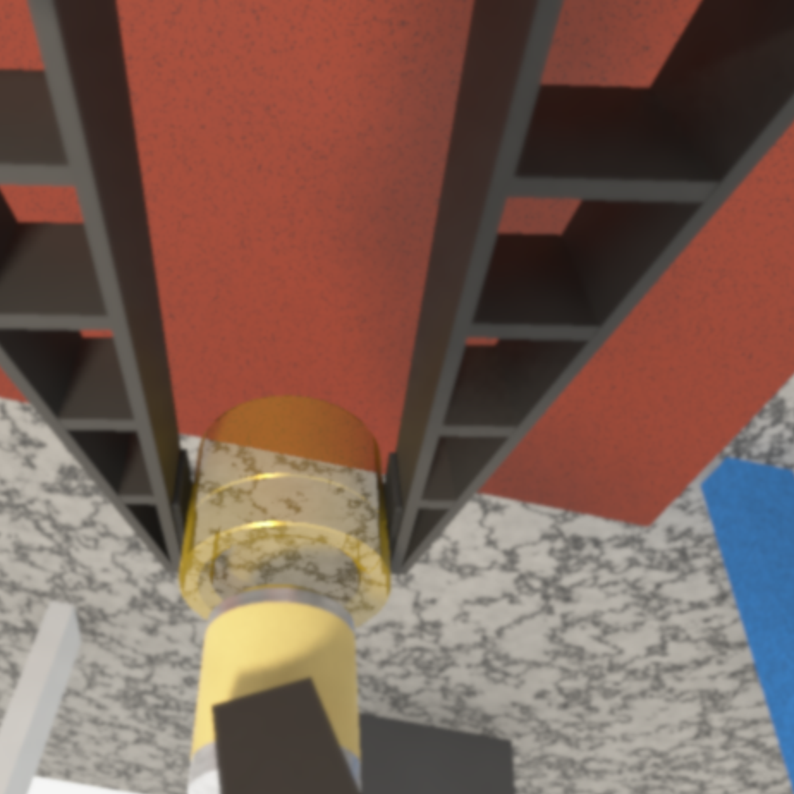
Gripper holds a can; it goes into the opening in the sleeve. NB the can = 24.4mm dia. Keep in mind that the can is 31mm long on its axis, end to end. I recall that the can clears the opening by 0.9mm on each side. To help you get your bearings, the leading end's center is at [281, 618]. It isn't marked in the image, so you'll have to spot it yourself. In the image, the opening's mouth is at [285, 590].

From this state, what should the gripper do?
It's lined up and straight, so slide it straight in.
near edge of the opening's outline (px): [286, 544]
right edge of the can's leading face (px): [341, 620]
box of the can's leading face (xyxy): [220, 584, 341, 648]
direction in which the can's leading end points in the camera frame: [0.01, -0.77, 0.64]
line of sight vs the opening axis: 56.4 degrees
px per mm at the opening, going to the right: 5.8
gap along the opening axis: 0.0056 m
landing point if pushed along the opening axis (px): [282, 590]
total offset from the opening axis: 0.0005 m
